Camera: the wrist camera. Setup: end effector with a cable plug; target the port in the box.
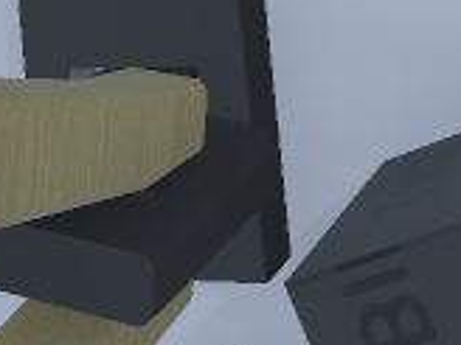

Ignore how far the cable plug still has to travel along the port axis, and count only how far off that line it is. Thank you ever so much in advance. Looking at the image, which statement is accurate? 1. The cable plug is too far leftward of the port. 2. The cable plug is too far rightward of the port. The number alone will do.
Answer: 2
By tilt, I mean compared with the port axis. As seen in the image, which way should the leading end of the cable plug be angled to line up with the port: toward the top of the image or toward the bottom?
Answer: bottom
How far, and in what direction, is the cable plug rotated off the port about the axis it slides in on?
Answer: 11 degrees clockwise
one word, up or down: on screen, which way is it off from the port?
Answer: down
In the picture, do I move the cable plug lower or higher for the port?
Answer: Move it higher in the picture.
